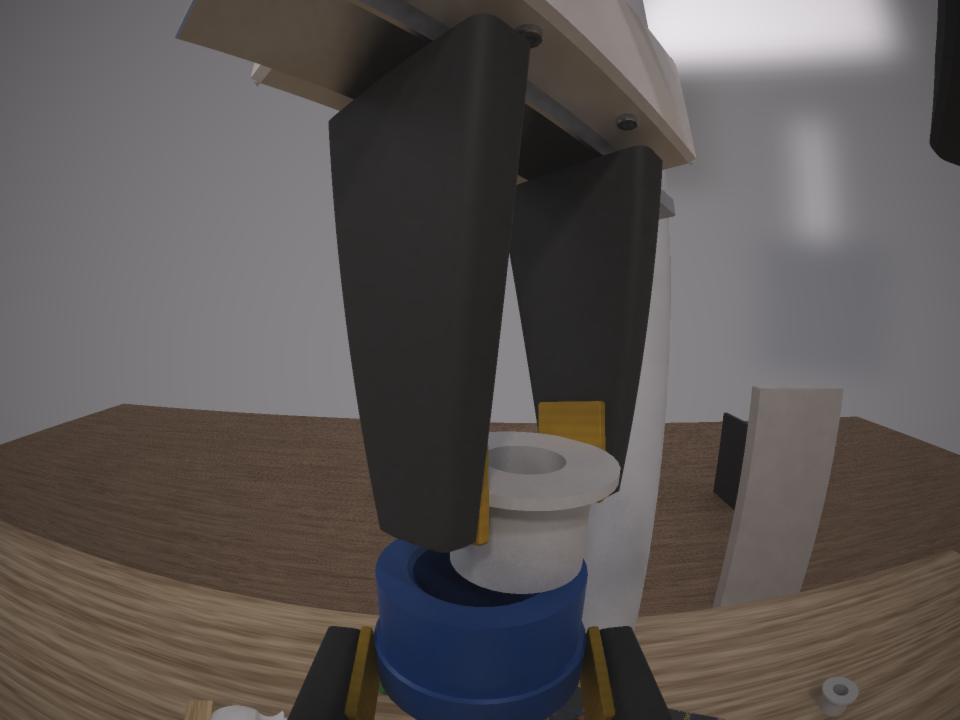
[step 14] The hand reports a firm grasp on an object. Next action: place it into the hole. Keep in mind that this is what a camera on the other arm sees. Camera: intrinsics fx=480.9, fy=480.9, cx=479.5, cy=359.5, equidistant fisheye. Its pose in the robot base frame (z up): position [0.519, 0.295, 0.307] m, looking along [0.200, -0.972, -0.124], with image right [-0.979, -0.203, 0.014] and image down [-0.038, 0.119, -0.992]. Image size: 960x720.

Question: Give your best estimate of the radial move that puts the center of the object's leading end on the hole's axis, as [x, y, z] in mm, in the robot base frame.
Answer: [6.0, 3.5, 0.0]
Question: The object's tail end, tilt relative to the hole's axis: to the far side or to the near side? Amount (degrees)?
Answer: 1.3° to the near side
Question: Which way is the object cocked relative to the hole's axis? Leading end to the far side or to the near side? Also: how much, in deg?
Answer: 1.3° to the far side
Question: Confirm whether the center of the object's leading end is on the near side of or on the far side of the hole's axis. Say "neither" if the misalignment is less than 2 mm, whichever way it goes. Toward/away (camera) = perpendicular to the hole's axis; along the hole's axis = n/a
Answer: far side
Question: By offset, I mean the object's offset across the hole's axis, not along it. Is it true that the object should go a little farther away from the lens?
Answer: No
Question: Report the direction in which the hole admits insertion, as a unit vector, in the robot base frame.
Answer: [0.00, 0.01, -1.00]
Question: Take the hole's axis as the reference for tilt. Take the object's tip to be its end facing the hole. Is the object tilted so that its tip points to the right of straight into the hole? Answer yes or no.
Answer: no
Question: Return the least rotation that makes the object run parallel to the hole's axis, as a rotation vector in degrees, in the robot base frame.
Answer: [1, 2, 0]
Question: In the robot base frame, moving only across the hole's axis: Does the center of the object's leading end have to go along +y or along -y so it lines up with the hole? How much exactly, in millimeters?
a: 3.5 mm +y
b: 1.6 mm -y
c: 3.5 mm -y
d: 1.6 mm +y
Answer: a
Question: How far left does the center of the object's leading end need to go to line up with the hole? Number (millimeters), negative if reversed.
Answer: 6.4
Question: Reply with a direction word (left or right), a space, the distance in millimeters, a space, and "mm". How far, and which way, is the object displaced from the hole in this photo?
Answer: right 6.4 mm
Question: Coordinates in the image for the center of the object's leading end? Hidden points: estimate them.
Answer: x=516, y=556
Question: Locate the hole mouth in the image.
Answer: x=481, y=564
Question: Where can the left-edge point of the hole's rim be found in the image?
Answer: x=413, y=560
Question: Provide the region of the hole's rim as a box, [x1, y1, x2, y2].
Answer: [412, 533, 550, 603]
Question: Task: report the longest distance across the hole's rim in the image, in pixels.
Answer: 138
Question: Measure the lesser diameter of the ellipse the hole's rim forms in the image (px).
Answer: 69
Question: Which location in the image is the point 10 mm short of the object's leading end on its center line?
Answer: x=520, y=509
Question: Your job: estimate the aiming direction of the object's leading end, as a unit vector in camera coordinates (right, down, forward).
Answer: [-0.04, 0.99, 0.14]
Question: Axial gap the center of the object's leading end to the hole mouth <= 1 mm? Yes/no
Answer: yes
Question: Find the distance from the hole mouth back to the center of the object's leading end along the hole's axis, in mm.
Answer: 0.6
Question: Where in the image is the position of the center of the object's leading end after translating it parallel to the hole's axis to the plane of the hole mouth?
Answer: x=516, y=558
